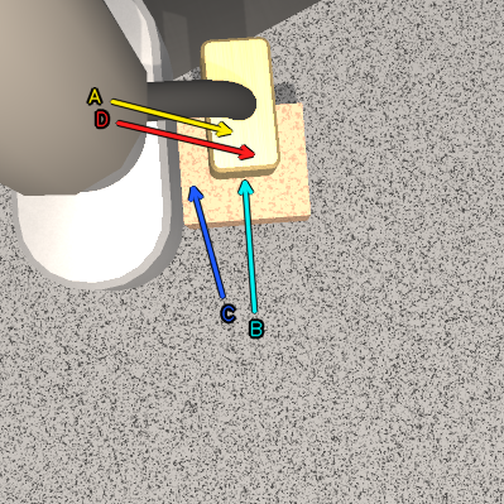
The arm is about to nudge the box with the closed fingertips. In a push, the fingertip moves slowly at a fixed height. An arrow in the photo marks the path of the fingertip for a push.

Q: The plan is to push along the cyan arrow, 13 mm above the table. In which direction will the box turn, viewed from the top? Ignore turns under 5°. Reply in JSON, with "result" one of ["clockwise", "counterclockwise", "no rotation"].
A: {"result": "no rotation"}
